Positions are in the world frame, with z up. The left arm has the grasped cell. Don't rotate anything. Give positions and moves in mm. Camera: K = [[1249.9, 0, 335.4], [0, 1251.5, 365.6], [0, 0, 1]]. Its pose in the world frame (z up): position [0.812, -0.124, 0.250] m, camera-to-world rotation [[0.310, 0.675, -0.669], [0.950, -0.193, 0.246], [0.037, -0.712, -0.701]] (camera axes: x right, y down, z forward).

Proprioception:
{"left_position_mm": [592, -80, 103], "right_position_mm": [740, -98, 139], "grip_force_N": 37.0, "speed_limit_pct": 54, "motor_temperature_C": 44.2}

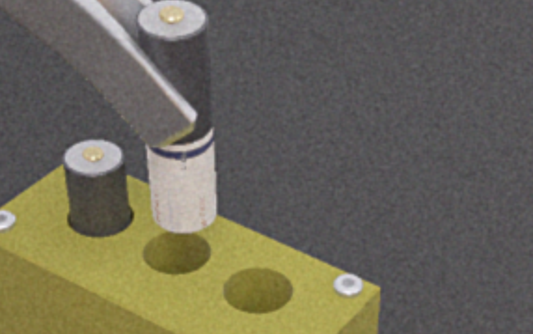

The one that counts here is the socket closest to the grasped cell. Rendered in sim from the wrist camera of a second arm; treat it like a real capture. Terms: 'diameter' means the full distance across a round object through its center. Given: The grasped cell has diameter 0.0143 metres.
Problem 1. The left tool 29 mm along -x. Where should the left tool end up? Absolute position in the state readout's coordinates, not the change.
[563, -80, 103]

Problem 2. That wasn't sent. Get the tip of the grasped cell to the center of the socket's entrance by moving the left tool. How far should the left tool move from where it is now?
[-4, -2, -14]
